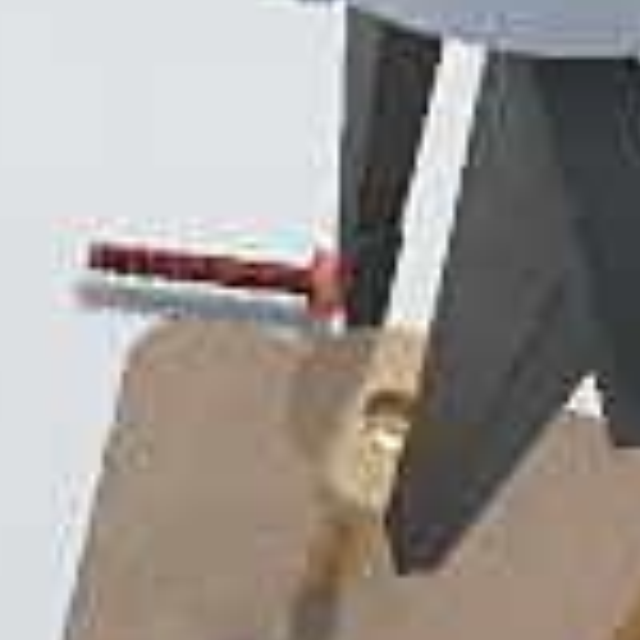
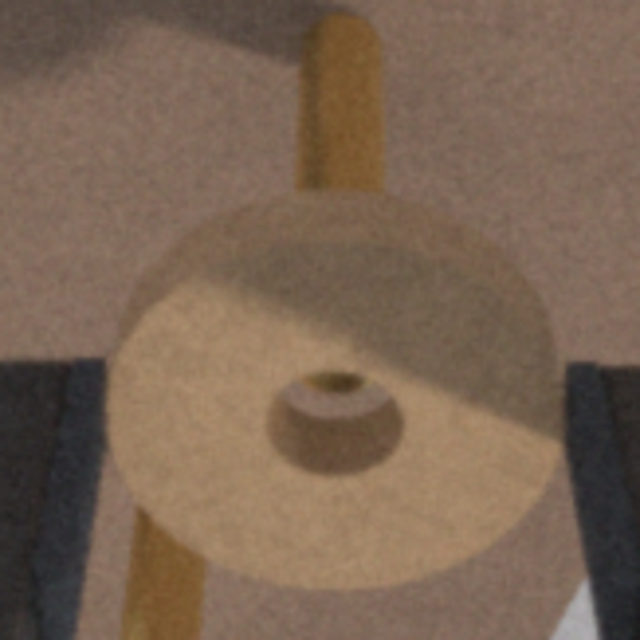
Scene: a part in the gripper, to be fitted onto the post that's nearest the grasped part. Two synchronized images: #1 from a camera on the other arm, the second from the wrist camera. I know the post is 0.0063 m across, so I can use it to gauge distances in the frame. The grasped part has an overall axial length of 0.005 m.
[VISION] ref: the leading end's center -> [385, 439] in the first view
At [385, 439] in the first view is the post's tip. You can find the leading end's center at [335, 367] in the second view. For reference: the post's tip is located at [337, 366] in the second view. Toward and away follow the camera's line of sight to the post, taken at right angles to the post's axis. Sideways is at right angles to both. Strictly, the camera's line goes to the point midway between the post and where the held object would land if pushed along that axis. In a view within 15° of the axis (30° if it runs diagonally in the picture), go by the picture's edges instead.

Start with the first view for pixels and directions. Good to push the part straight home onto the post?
Yes. It's lined up and straight, so push it straight on.
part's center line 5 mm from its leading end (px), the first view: [395, 418]
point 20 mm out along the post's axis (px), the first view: [424, 350]
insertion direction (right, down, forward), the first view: [-0.08, 0.42, 0.90]
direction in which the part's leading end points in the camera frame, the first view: [-0.08, 0.42, 0.90]
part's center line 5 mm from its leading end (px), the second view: [334, 422]
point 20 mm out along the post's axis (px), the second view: [334, 612]
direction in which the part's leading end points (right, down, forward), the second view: [0.03, -0.50, 0.86]
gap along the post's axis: 0.1 mm
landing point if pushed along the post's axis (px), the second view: [335, 366]
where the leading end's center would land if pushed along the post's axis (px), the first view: [385, 440]
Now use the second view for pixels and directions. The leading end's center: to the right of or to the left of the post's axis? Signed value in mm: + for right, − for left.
-0.1
